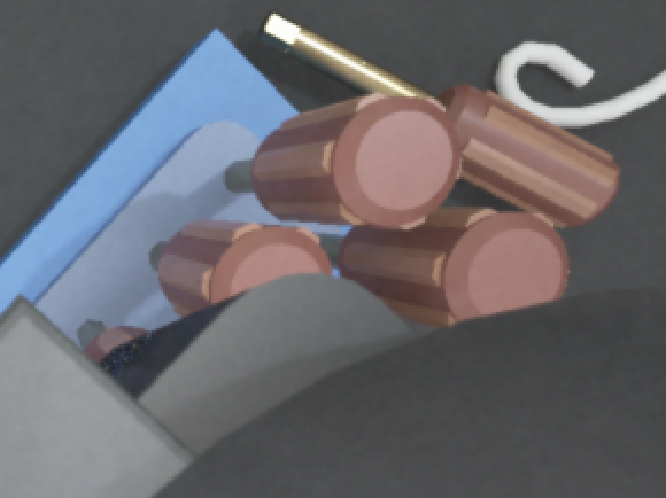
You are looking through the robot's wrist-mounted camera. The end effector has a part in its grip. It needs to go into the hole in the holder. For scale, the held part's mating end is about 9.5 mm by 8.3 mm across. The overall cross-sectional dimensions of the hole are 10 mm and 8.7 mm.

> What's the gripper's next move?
It's lined up and straight, so push it straight in.

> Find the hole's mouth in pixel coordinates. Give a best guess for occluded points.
(91, 334)

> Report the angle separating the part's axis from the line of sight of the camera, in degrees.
11

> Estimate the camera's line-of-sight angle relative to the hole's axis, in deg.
10

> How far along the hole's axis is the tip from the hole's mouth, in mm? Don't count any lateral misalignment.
Unclear when looking along the axis: roughly 0 to 29 mm. A look from the side would settle it.

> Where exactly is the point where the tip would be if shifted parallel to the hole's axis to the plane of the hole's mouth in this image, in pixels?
(91, 334)
